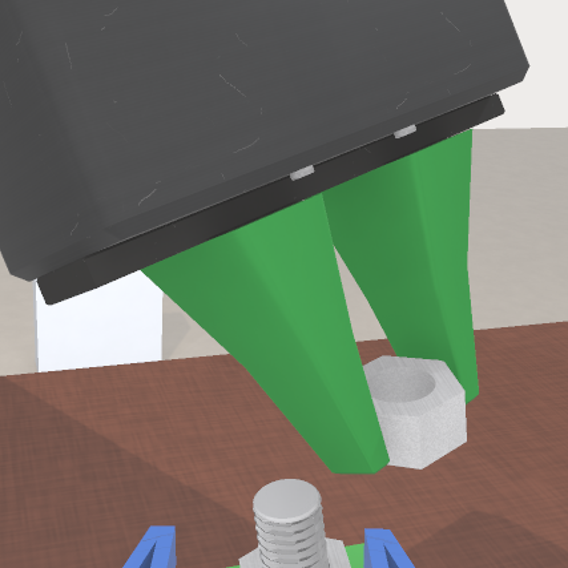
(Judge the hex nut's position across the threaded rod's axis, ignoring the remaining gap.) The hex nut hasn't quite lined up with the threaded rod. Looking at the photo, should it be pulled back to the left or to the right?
It should be pulled back to the left.

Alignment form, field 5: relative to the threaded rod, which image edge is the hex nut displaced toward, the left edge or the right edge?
Right edge

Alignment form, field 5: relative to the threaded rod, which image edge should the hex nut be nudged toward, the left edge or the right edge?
Left edge

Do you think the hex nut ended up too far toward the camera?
No
